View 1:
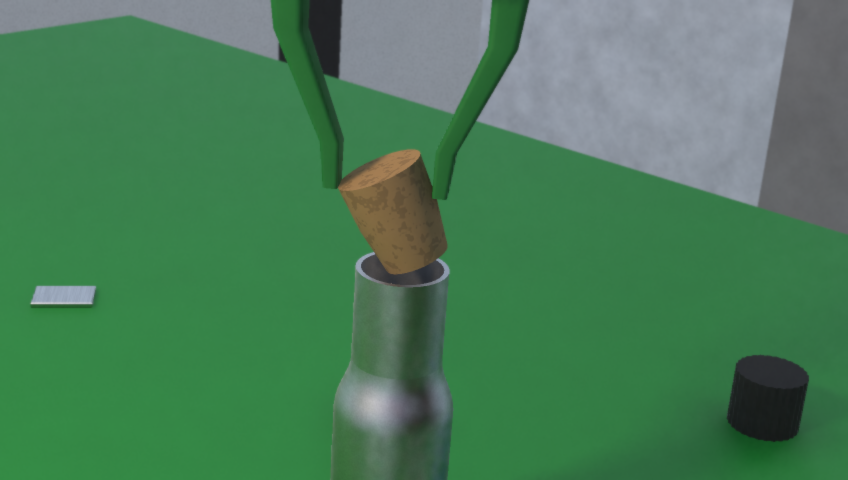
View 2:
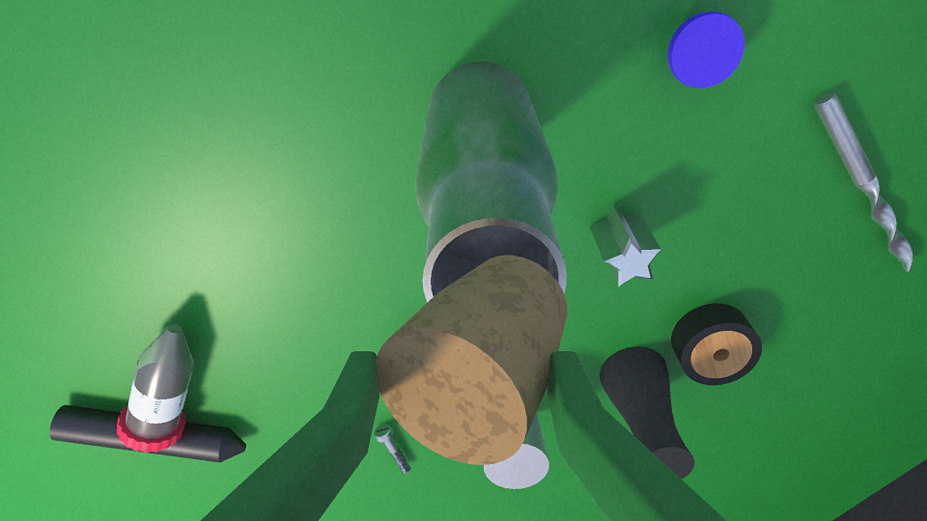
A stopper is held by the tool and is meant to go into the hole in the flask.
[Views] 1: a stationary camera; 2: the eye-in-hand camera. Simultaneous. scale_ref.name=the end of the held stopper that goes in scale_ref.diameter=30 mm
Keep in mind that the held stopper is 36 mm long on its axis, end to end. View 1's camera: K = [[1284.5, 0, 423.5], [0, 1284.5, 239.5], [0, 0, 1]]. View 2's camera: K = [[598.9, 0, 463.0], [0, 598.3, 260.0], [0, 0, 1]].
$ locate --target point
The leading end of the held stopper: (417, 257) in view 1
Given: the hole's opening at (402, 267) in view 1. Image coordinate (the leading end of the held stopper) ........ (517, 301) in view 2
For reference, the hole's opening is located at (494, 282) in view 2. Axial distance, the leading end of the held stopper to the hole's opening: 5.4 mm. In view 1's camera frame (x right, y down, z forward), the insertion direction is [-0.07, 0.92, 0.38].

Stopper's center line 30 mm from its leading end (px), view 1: (385, 184)
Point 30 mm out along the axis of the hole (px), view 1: (407, 191)
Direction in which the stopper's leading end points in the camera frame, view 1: [0.37, 0.87, 0.32]
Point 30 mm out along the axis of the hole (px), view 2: (501, 363)
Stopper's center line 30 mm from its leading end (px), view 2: (461, 380)
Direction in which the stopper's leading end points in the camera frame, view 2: [0.44, -0.46, 0.77]
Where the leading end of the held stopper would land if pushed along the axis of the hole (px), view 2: (515, 288)
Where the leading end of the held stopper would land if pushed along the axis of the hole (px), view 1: (416, 271)
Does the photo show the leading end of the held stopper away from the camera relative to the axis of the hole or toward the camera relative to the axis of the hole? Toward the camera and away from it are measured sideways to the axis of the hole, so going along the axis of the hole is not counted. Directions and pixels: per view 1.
Toward
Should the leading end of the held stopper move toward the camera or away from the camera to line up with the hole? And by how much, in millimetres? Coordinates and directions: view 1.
Away, 2.1 mm
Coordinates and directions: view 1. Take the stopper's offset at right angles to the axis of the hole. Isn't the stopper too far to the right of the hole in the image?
Yes
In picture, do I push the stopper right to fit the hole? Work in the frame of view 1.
No
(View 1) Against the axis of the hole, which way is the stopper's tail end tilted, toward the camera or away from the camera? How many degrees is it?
Away, 1°
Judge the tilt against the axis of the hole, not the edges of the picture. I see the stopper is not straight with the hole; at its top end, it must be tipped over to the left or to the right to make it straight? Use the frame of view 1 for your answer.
It must be tipped to the right.
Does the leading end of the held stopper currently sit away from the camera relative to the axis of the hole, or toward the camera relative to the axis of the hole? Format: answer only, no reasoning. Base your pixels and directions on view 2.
Away
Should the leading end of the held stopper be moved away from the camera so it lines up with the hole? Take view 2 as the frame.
No
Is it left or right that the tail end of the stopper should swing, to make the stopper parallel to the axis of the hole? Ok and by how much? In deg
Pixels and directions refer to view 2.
Right, 26°
